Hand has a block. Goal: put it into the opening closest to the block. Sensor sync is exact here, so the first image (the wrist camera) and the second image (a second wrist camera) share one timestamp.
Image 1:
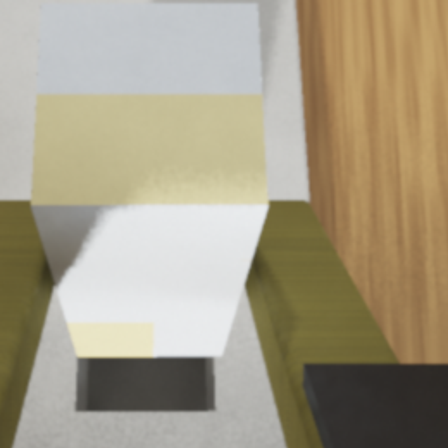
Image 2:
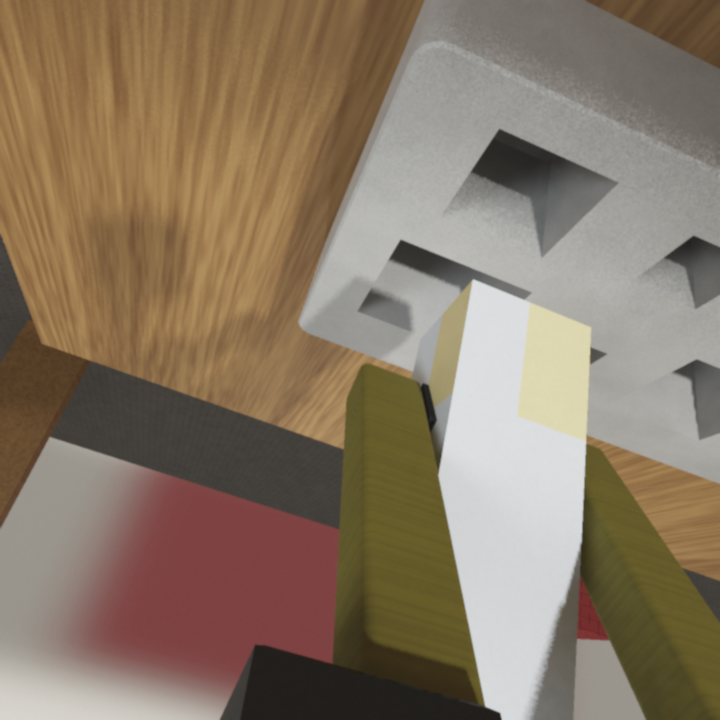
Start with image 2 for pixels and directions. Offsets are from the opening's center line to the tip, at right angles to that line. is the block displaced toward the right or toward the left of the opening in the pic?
toward the left
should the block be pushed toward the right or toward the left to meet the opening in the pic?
toward the right
